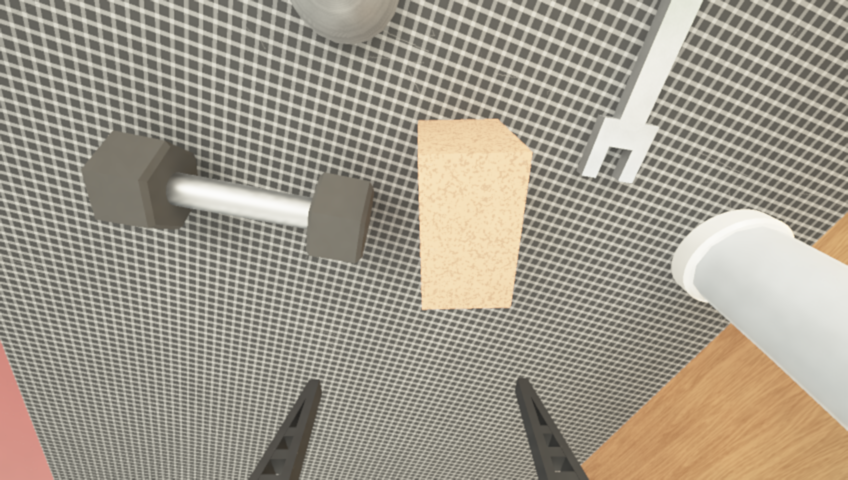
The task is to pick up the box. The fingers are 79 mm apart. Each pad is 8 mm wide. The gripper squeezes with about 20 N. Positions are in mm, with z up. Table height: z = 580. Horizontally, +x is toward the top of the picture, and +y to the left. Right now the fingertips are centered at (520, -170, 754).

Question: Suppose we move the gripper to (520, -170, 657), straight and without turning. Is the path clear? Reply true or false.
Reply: false
